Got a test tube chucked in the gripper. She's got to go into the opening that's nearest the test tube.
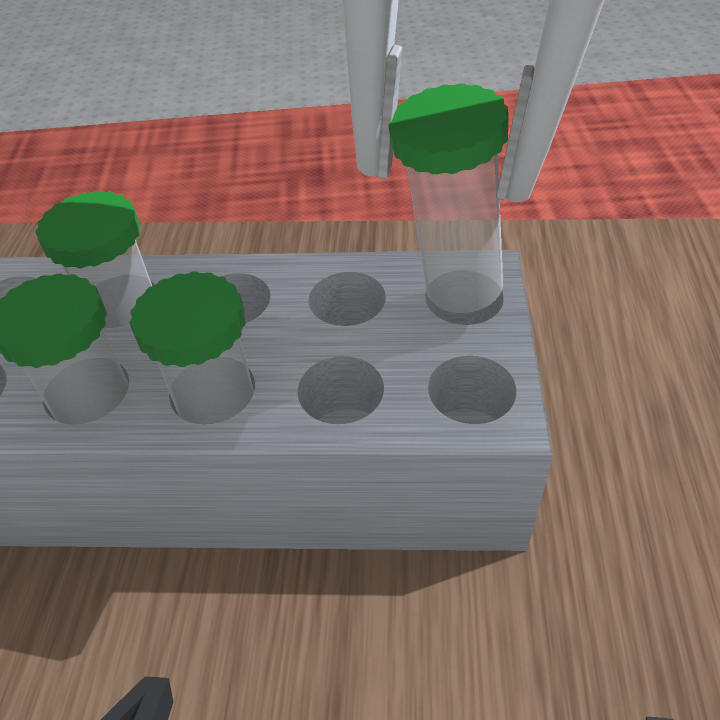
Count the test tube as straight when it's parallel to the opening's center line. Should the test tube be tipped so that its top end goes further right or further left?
right

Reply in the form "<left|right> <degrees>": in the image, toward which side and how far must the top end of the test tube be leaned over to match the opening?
right 7.0

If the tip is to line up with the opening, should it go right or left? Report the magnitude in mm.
right, 0.1 mm

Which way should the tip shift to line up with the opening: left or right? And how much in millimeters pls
right, 0.1 mm

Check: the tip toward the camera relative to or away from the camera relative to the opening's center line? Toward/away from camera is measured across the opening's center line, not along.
toward

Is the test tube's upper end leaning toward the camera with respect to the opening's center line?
yes

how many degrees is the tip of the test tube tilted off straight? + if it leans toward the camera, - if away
-3.0°

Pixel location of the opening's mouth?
(464, 296)

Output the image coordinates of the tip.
(464, 287)

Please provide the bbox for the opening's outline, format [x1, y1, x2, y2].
[425, 270, 503, 324]

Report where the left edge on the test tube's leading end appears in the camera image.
(430, 288)

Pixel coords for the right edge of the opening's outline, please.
(503, 299)

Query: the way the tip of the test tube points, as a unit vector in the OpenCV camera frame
[0.18, 0.63, 0.76]

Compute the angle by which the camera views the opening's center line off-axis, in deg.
46.1°

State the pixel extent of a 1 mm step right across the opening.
3.7

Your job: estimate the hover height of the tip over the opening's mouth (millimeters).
9.0 mm

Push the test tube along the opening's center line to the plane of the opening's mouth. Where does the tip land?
(462, 311)

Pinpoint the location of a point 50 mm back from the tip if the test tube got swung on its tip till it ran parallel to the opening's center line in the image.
(478, 113)
